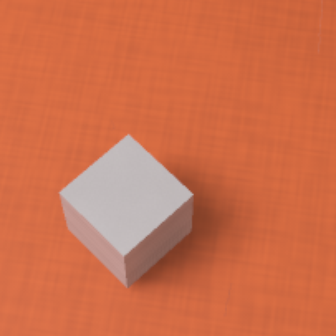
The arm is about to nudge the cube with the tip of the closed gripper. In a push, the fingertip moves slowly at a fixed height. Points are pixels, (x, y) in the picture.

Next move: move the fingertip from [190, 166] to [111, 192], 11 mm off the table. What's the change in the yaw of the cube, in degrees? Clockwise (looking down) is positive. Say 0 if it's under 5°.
-44

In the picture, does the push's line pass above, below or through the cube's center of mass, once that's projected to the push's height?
Above it

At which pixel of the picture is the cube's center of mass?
[127, 212]

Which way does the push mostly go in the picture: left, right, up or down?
left
